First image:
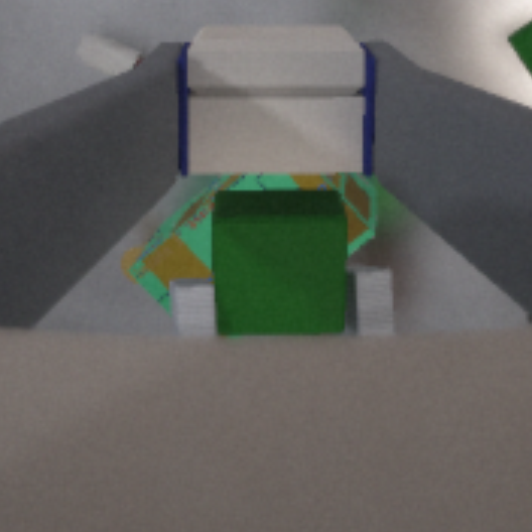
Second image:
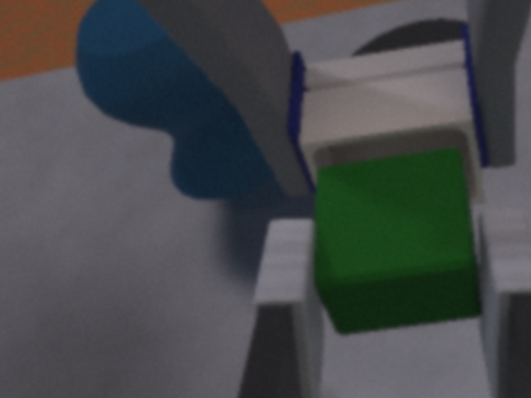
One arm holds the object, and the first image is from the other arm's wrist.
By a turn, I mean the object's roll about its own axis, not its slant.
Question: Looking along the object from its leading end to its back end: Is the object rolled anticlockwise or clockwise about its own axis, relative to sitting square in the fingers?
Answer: Clockwise
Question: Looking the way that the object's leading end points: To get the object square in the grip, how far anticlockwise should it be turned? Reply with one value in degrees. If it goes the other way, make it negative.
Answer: -9
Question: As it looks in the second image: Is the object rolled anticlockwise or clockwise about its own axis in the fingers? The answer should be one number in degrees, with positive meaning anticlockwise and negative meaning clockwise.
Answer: 9
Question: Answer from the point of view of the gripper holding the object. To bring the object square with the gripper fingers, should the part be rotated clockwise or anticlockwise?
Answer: Clockwise
